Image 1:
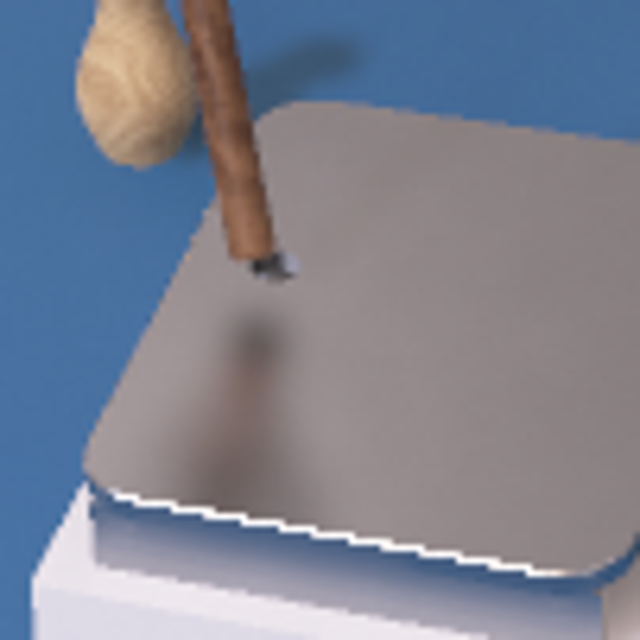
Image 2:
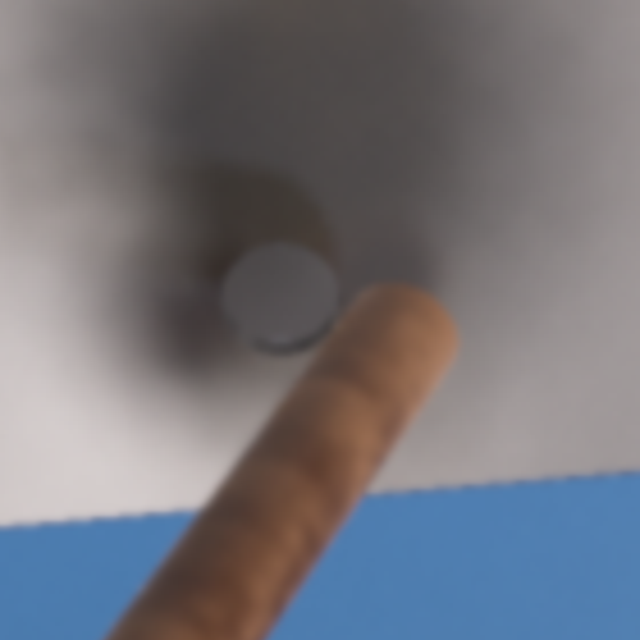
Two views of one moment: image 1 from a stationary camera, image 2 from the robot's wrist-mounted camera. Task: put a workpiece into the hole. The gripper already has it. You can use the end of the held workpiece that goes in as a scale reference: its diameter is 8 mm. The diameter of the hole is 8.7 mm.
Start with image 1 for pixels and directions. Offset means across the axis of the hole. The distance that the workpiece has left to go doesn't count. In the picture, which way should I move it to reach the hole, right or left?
right

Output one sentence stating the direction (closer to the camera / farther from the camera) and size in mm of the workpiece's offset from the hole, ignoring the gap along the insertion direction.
The workpiece is 8.5 mm closer to the camera.

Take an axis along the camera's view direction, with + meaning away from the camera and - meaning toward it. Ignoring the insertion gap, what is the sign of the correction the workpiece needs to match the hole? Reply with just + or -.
+

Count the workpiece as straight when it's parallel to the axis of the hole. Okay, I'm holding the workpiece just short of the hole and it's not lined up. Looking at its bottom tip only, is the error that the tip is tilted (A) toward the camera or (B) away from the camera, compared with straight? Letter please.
A

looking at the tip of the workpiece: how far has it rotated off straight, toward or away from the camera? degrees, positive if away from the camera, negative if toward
-30°

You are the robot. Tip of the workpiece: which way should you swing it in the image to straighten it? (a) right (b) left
b
